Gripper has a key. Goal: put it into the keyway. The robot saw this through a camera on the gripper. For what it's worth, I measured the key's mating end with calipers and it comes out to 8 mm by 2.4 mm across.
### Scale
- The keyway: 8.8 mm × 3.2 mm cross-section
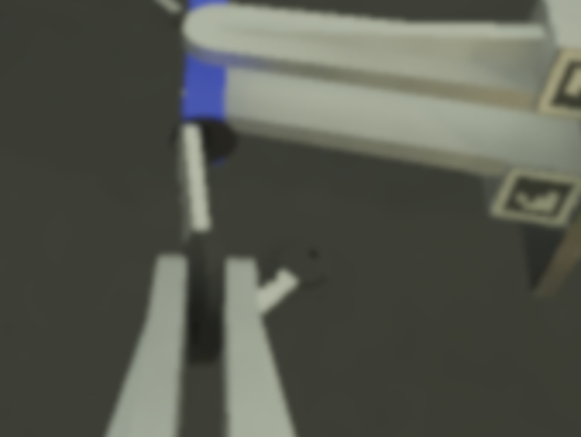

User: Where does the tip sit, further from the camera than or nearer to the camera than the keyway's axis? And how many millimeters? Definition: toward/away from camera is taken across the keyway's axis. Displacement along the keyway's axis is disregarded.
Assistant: 6.5 mm nearer
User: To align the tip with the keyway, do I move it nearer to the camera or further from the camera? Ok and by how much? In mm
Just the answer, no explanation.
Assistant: 6.5 mm further
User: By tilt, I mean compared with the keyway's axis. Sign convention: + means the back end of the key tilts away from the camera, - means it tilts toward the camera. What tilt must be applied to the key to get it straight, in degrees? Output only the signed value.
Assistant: -9
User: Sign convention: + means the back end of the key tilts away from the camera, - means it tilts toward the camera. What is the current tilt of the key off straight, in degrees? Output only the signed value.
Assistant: +9
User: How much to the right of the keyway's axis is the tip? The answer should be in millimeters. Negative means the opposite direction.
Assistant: -3.9
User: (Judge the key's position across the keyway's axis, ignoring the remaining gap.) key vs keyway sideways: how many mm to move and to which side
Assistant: 3.9 mm, right
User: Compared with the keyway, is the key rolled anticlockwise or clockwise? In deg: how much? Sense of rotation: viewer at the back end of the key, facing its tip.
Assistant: Unclear from this view: somewhere between 31° clockwise and 1° clockwise. A closer look or another angle would help.
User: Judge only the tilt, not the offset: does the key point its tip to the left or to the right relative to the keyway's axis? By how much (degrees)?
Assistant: 7° left
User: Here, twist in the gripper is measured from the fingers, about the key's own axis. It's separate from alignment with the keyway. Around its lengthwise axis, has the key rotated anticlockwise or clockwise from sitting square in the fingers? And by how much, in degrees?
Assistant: Unclear from this view: somewhere between 20° clockwise and 10° anticlockwise. A closer look or another angle would help.
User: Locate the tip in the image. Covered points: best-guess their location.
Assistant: (185, 127)
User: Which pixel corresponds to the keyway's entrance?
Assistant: (204, 139)
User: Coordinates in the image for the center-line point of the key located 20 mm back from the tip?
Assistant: (194, 217)
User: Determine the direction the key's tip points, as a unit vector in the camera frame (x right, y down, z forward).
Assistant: [-0.09, -0.77, 0.63]
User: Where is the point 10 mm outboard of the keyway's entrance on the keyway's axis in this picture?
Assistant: (202, 176)
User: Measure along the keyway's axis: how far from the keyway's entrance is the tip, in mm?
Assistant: 3.3 mm
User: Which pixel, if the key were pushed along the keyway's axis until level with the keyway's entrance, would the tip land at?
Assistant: (186, 116)
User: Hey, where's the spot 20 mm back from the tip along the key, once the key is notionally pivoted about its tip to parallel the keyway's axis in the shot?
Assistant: (180, 208)
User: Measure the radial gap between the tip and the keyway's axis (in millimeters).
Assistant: 7.6
